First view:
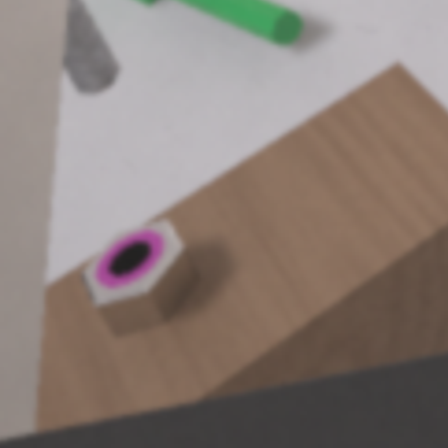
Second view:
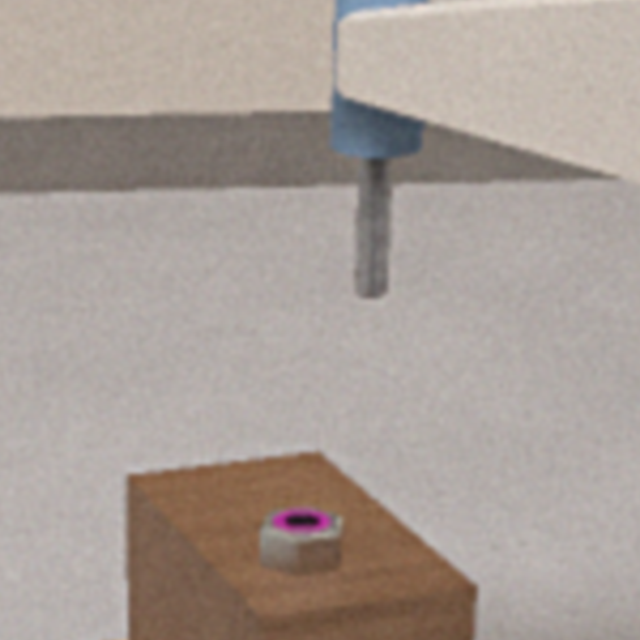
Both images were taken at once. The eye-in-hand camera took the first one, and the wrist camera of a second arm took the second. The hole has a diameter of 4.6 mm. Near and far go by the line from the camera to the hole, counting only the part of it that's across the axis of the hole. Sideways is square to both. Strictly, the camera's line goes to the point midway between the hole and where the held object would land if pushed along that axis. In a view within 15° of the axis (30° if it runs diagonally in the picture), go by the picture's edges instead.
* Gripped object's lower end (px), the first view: [101, 83]
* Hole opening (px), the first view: [130, 258]
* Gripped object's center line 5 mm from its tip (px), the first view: [76, 39]
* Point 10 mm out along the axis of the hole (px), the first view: [87, 187]
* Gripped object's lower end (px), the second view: [370, 295]
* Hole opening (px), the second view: [302, 521]
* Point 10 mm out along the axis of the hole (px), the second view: [304, 443]
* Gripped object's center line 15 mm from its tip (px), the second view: [375, 172]
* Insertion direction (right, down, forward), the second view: [0.00, 0.90, 0.45]
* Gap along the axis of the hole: 25.7 mm
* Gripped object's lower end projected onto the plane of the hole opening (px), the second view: [363, 494]
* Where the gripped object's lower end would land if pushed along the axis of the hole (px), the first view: [215, 282]
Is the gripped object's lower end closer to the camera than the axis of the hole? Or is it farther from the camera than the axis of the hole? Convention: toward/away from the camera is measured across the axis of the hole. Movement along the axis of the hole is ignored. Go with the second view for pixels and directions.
Farther
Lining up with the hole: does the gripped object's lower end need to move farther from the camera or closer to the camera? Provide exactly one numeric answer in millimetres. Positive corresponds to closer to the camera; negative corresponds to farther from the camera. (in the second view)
9.5
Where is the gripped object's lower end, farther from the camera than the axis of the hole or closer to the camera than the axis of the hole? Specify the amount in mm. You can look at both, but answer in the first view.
10.8 mm closer
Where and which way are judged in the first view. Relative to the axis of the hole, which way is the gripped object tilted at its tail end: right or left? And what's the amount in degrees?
0°
